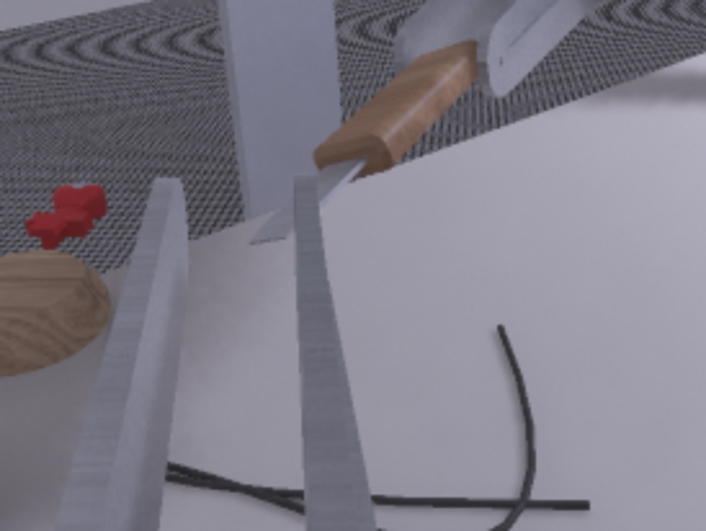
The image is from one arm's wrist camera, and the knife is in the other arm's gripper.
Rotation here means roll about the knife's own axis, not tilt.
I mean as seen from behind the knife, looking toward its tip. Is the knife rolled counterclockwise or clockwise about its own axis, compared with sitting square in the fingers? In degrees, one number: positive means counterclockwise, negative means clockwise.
-16

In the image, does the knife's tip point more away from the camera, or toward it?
Toward

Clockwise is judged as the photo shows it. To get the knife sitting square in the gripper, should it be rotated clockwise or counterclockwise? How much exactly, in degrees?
16° clockwise

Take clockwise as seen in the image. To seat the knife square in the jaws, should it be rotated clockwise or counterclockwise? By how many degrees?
16° clockwise
